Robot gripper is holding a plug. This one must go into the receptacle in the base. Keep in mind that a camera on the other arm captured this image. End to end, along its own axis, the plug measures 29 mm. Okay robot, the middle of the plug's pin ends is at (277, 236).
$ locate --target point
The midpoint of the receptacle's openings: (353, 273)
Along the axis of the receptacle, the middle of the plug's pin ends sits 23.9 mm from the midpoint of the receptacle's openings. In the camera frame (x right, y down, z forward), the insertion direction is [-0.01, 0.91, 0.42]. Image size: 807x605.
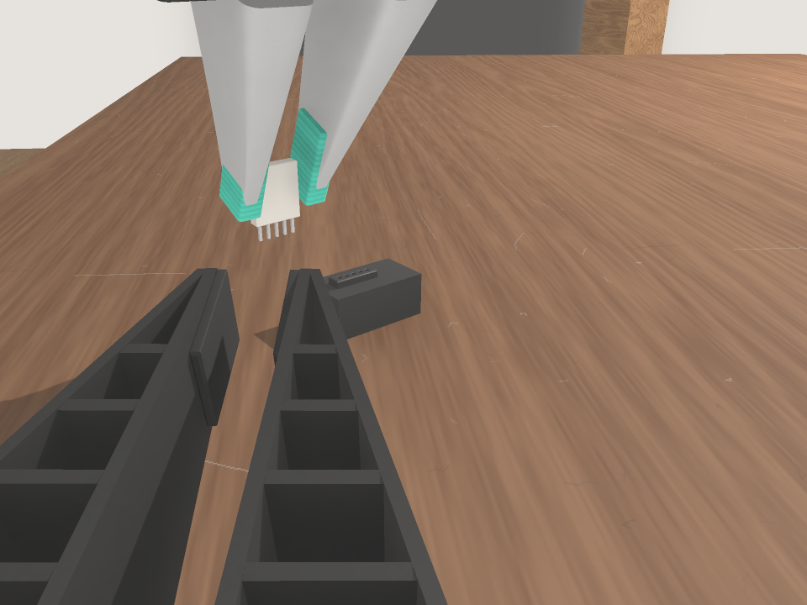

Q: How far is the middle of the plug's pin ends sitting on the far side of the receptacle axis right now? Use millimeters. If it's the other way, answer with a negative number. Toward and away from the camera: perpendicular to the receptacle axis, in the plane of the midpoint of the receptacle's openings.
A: -17
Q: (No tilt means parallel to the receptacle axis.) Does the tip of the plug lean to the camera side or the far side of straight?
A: It leans to the far side, by 3°.
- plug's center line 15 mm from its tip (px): (274, 198)
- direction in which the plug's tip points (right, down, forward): [-0.02, 0.88, 0.47]
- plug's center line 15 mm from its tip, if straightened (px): (274, 198)
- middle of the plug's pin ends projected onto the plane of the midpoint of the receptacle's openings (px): (281, 293)
